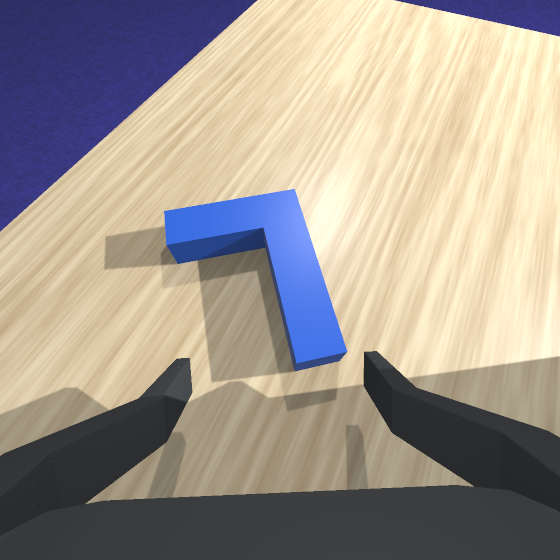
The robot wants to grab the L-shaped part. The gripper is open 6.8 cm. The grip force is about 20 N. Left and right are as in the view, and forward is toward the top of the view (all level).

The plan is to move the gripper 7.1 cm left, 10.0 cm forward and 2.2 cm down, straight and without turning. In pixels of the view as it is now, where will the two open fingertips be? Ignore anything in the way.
(105, 211) and (218, 207)

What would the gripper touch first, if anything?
The L-shaped part
